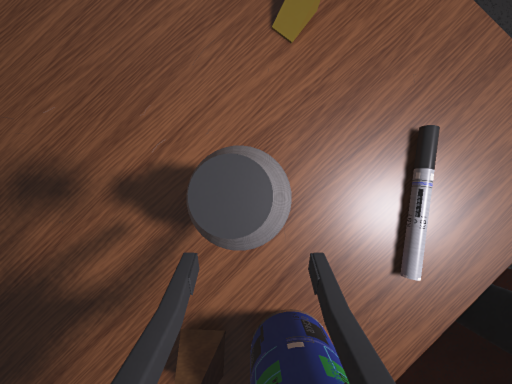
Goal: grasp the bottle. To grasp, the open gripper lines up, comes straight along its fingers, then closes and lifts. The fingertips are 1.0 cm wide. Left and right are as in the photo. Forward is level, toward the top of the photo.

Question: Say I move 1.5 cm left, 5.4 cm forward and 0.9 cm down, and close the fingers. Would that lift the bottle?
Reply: Yes
